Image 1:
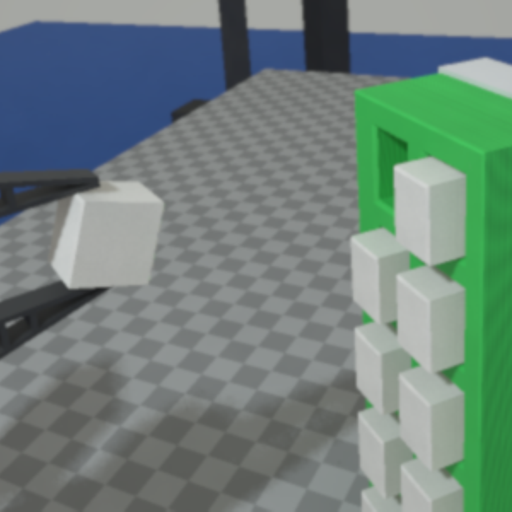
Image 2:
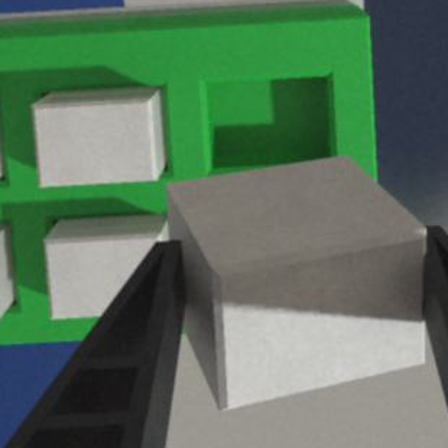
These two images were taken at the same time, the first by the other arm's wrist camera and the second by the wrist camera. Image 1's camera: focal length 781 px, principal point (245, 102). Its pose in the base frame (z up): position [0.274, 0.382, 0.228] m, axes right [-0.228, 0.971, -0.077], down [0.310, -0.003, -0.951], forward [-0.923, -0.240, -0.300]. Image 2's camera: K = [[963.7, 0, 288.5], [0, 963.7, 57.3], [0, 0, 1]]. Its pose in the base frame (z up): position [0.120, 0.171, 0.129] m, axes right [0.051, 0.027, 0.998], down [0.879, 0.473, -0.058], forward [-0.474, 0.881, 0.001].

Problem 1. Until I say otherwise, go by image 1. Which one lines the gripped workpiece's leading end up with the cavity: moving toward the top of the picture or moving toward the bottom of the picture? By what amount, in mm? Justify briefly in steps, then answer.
Leading end at (145, 232), cavity at (390, 174)
Gap along the axis ≈ 83.2 mm
Pushed straight in, it lands at (387, 173)
Its miss has a component of 1.6 px toward the top of the picture
Scale that way ≈ 3.04 px/mm
Offset = 1.6 / 3.04 = 0.5 mm
Answer: down, 0.5 mm
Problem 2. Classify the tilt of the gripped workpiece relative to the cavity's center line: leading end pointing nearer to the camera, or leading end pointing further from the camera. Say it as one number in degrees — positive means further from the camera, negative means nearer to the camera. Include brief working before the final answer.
If it were straight, the gripped workpiece would be seen about 80° from end-on
It's seen about 63° from end-on
Its rear end leans 80 - 63 = 17° nearer to the camera, so its leading end points further from the camera
Answer: 17
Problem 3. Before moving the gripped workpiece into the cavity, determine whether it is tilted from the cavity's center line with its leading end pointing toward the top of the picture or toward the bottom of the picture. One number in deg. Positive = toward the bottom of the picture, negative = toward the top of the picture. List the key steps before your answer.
Leading end at (145, 232)
20 mm back along its center line: (82, 232)
If it were straight, that would be at (78, 248)
The difference has a component of 14.2 px toward the top of the picture
At about 3.52 px/mm, that's 14.2 / 3.52 = 4.0 mm
Its rear end leans asin(4.0 / 20) = 12° that way, so its leading end points toward the bottom of the picture
Answer: 12
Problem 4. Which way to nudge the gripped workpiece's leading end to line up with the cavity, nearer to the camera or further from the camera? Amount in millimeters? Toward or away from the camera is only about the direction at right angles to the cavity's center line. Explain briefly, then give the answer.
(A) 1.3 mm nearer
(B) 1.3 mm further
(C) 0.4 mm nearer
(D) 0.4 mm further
Leading end at (145, 232), cavity at (390, 174)
Gap along the axis ≈ 83.2 mm
Pushed straight in, it lands at (387, 173)
Its miss has a component of 1.9 px further from the camera
Scale that way ≈ 1.45 px/mm
Offset = 1.9 / 1.45 = 1.3 mm
Answer: A
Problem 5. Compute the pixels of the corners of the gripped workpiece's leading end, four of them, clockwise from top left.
(141, 185), (164, 204), (149, 280), (128, 258)
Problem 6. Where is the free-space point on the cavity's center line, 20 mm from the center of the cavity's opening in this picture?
(336, 187)
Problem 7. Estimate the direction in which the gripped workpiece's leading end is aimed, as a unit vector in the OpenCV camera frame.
[0.83, 0.08, 0.55]
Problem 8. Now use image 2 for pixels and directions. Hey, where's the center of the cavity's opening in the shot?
(268, 123)
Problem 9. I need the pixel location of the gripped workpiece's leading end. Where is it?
(259, 227)
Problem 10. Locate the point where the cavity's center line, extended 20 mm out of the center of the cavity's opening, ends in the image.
(267, 142)
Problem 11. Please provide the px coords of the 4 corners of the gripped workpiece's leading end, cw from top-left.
(170, 186), (339, 159), (340, 264), (177, 296)
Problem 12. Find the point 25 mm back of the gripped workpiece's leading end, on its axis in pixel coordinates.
(325, 319)
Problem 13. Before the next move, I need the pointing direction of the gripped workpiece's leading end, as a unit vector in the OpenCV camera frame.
[-0.32, -0.25, 0.91]
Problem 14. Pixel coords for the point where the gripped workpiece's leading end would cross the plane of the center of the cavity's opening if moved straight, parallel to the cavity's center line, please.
(268, 117)
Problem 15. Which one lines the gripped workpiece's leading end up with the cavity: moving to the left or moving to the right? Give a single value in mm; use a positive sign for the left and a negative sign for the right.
-0.2
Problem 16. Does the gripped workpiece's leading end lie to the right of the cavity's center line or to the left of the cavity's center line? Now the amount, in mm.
left, 0.2 mm
